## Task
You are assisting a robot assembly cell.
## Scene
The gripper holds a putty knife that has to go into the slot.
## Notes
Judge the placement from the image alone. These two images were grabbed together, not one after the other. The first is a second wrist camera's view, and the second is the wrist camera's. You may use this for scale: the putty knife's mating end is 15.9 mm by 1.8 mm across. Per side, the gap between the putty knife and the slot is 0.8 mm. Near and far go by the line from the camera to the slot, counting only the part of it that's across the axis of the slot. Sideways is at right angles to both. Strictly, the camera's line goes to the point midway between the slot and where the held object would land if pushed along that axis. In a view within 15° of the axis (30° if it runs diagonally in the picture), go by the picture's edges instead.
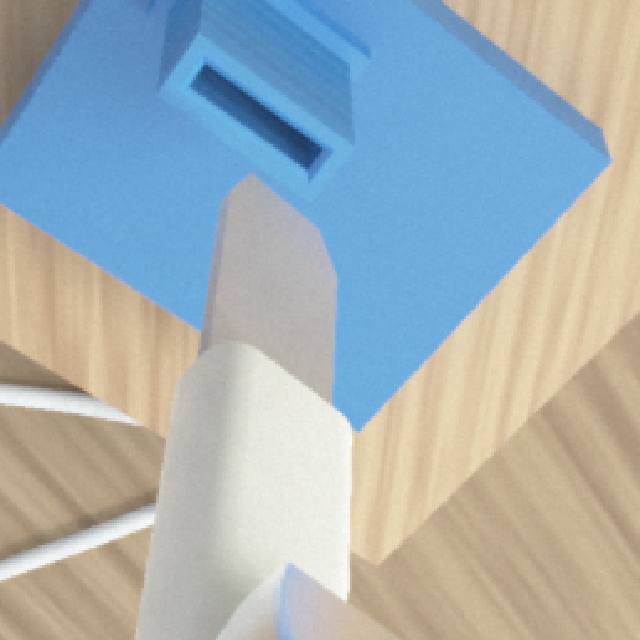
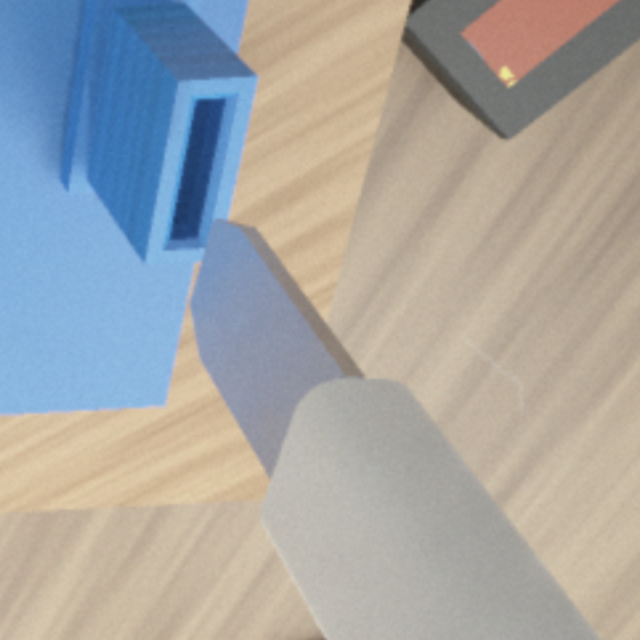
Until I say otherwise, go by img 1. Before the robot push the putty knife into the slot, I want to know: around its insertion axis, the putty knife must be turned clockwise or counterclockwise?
Counterclockwise

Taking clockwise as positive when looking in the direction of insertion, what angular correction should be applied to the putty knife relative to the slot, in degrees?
-4.5°

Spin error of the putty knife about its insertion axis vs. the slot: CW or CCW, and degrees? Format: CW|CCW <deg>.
CW 4.5

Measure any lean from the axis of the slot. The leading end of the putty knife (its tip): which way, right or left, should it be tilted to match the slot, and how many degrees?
Left, 2.6°

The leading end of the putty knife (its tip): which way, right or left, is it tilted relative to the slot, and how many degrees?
Right, 2.6°

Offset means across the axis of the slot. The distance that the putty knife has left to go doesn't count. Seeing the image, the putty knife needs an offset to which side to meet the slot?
The left

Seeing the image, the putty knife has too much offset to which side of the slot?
The right

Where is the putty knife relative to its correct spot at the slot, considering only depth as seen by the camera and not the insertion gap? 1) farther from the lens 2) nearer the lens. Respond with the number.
1

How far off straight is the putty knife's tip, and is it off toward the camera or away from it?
1.9°, toward the camera

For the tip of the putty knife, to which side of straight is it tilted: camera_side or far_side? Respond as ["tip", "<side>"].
["tip", "camera_side"]
